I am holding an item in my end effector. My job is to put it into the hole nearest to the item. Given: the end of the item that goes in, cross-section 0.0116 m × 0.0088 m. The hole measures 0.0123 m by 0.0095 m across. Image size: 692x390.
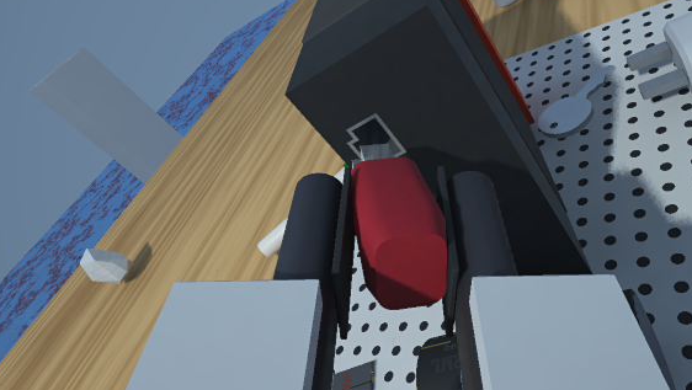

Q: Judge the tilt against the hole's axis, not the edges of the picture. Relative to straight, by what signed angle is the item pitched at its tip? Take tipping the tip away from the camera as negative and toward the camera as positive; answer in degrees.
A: -14°
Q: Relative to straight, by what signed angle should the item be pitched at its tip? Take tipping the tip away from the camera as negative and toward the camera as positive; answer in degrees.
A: +14°
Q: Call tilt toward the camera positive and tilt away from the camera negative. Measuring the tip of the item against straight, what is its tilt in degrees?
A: -14°
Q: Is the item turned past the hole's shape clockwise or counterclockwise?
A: clockwise
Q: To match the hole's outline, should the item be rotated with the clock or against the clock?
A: against
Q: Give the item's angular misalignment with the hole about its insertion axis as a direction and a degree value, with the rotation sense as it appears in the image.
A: clockwise 32 deg
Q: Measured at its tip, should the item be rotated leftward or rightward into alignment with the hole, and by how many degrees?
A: Rightward, 9°
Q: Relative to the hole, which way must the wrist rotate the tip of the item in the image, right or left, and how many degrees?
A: Right, 9 degrees
